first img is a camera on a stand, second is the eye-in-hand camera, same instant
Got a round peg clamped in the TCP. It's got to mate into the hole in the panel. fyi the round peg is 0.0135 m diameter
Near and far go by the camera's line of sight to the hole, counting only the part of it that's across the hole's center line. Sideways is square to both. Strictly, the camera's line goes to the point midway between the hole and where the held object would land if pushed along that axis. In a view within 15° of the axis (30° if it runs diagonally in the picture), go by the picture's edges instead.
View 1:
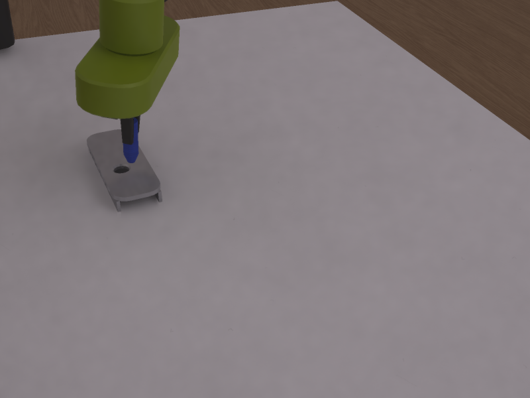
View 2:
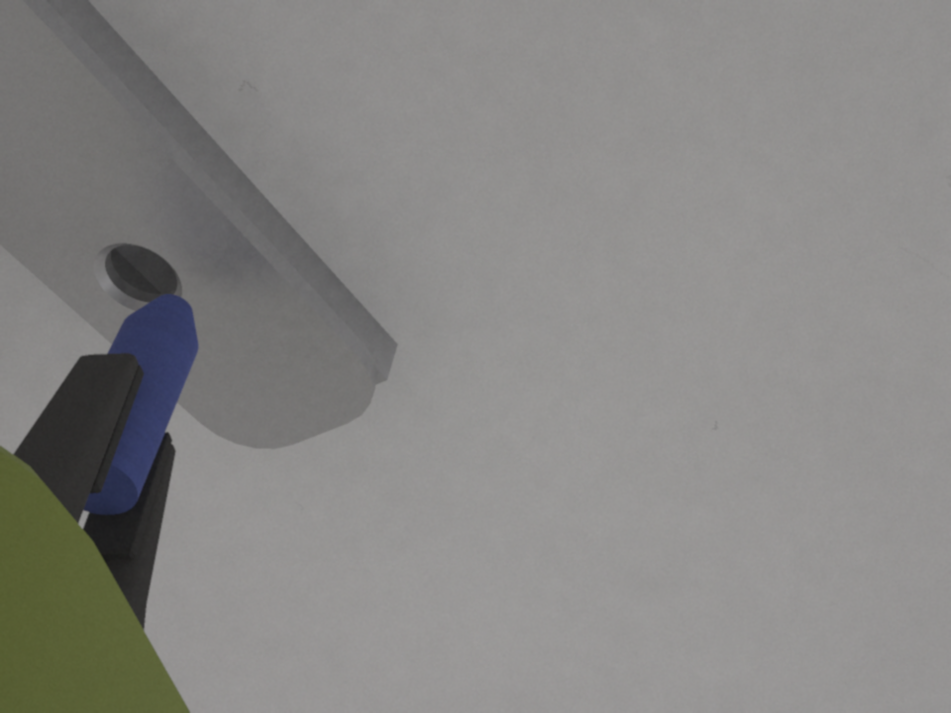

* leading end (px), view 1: (131, 161)
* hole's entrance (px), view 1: (121, 168)
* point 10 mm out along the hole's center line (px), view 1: (120, 158)
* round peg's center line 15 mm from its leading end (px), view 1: (130, 146)
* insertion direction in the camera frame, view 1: [0.00, 0.83, 0.55]
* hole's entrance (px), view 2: (138, 279)
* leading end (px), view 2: (173, 309)
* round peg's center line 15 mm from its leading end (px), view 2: (147, 366)
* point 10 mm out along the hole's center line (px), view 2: (116, 314)
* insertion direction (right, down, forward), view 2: [0.14, -0.68, 0.72]
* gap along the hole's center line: 8.2 mm
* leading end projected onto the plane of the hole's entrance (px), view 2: (189, 280)
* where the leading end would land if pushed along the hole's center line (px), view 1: (132, 169)

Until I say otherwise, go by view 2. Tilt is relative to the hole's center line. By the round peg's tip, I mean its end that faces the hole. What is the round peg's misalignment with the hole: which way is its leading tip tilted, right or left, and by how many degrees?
Left, 3.1 degrees

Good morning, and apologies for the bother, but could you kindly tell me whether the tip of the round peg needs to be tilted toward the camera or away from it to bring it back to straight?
Toward

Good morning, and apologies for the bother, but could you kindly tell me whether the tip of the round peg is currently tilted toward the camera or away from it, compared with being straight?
Away

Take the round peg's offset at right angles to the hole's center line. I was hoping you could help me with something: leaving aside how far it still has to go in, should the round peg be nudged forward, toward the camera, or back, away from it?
back

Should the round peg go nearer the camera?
No
